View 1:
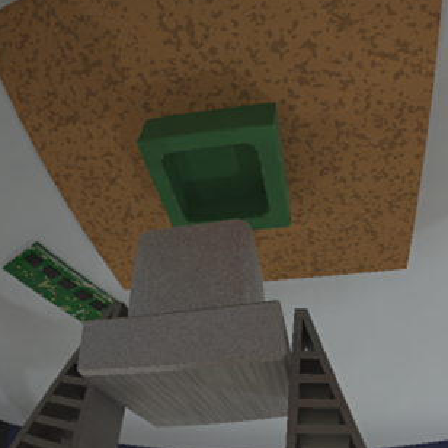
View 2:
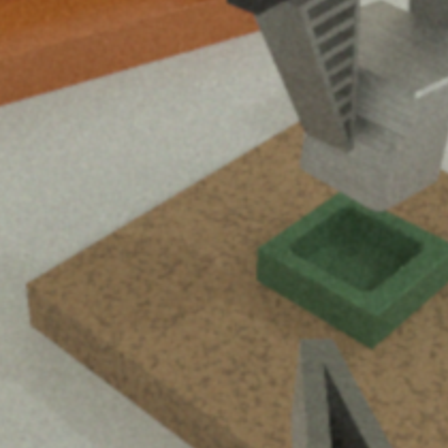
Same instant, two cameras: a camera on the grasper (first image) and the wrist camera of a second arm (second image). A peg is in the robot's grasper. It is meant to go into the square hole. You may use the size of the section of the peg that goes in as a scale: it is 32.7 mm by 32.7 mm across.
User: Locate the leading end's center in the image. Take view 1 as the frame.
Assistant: (203, 260)
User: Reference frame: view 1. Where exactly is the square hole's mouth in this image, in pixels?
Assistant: (216, 187)
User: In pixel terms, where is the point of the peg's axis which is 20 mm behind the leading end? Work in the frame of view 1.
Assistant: (202, 319)
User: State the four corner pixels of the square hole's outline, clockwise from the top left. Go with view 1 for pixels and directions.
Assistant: (157, 155), (255, 142), (270, 215), (185, 223)
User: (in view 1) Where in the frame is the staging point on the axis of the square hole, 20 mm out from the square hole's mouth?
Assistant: (209, 229)
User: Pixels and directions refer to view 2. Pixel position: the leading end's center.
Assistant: (368, 171)
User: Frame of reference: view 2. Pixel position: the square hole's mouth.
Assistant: (356, 245)
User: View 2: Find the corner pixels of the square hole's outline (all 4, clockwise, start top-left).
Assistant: (283, 246), (345, 203), (428, 245), (368, 294)
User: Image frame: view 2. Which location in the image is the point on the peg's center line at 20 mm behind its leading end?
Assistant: (380, 114)
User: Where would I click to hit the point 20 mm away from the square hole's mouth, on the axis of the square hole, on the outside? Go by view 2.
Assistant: (361, 195)
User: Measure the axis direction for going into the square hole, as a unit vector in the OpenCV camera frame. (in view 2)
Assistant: [-0.01, 0.84, 0.55]
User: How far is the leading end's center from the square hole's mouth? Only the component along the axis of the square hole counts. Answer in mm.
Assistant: 30.7 mm
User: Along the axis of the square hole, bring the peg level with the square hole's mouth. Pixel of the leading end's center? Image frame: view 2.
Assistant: (359, 250)
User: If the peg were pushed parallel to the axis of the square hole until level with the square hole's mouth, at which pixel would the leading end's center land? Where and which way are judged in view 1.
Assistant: (215, 191)
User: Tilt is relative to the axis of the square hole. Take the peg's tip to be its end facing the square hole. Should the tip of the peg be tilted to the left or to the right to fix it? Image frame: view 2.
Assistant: The tip should be tilted to the right.
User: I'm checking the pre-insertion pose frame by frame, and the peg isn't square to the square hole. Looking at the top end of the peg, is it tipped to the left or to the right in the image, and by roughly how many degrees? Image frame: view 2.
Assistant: To the right, about 4°
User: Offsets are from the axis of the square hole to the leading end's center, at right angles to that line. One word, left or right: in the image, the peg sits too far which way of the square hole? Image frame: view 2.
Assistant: right
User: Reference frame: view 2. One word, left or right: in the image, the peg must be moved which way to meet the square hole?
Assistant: left
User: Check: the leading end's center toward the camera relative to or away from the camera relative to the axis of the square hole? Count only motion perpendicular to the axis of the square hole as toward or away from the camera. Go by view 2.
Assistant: Toward
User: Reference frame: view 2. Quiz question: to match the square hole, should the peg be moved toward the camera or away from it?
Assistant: Away from it
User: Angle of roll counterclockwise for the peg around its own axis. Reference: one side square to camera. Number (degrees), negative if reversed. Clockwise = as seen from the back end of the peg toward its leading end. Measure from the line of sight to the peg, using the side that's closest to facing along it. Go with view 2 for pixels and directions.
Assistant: -31
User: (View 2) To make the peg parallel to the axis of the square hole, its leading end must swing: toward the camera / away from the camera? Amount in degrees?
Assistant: 3° away
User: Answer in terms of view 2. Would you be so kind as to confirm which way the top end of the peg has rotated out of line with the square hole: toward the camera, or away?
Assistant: Away
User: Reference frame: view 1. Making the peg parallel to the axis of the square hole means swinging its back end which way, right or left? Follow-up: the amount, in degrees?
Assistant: 5° left
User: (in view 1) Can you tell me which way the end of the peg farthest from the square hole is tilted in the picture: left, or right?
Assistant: Right
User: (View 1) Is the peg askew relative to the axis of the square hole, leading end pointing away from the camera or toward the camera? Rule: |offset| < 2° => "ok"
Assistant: ok
